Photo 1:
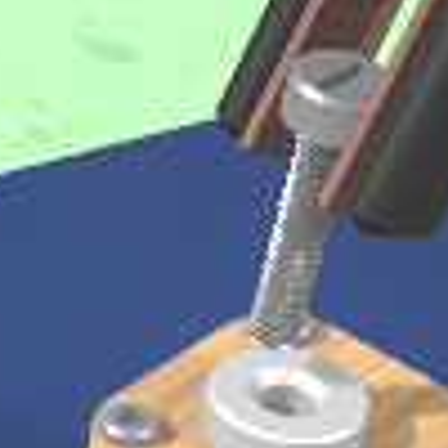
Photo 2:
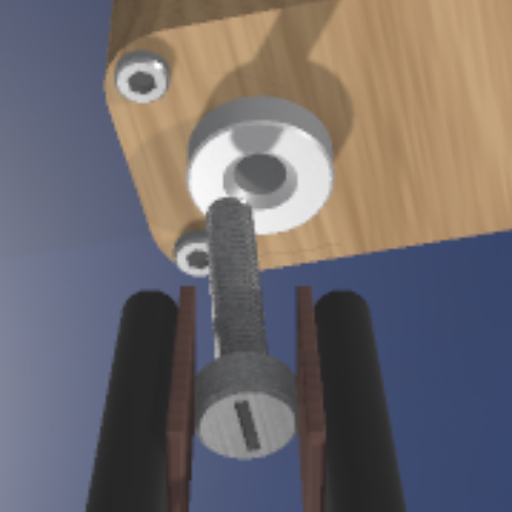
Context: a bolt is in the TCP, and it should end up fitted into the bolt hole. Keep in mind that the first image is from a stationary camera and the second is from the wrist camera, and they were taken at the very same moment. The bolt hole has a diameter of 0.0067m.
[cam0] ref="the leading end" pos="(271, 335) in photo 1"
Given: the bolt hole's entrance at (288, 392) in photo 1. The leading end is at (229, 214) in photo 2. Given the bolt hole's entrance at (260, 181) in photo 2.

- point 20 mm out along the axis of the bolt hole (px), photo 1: (318, 247)
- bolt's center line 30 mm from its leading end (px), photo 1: (332, 118)
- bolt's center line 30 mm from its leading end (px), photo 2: (244, 388)
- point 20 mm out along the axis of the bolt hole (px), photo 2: (261, 291)
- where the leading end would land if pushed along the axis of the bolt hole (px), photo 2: (229, 184)
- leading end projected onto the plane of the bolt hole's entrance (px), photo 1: (263, 375)

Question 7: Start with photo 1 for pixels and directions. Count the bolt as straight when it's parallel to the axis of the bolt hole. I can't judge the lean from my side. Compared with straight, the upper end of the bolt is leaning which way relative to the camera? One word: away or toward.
toward

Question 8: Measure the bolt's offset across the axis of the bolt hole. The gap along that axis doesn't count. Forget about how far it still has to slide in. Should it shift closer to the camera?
Yes

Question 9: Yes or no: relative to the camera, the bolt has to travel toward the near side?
Yes

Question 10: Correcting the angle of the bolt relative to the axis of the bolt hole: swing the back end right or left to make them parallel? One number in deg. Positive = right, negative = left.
-3

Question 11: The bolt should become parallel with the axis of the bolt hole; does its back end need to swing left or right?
left

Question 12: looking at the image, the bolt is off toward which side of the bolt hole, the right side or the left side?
the left side
